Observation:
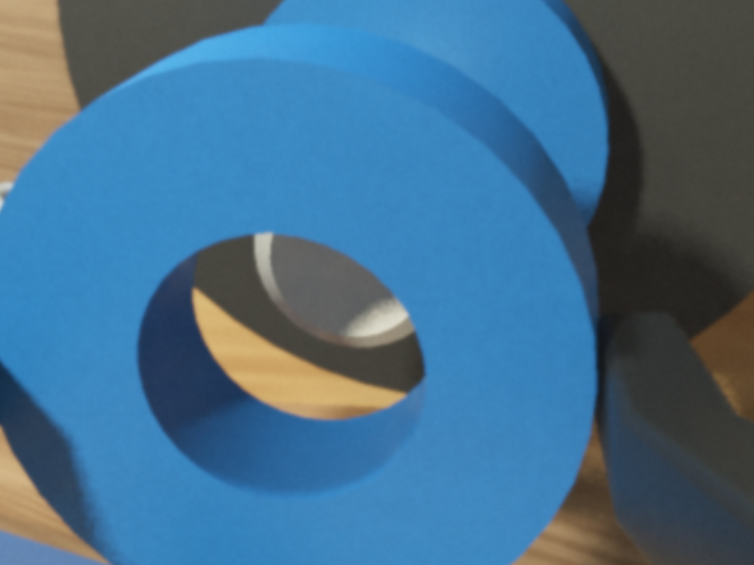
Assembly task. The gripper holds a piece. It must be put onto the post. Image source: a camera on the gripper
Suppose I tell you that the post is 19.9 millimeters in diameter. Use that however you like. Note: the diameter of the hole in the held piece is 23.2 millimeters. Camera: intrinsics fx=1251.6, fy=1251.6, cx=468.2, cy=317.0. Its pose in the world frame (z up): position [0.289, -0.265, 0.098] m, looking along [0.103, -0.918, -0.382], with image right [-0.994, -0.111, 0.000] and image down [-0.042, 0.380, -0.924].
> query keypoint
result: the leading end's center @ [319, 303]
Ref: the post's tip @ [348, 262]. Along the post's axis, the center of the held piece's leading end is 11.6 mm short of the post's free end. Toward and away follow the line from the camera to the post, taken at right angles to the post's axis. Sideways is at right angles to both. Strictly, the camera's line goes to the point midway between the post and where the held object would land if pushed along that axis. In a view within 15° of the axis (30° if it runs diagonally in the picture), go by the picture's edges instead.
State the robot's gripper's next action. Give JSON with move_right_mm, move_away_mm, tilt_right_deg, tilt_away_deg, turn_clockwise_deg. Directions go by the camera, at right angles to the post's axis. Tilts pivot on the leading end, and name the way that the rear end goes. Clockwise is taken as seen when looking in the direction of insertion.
{"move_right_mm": 0.3, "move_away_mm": 0.0, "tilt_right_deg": 0, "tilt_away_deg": 0, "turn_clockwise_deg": 0}

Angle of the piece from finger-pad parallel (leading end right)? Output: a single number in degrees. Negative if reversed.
6

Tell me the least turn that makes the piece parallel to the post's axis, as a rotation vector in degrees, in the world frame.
[0, 0, 0]

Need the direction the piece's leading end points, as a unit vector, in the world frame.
[0.01, -1.00, 0.01]

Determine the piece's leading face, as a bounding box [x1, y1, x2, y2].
[51, 25, 596, 539]

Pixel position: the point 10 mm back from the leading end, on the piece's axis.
[293, 349]

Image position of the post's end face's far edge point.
[311, 324]

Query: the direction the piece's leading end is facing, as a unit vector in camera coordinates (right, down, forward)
[0.11, -0.39, 0.92]

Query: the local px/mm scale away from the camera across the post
9.4

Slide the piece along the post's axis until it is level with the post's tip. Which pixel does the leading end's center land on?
[345, 260]
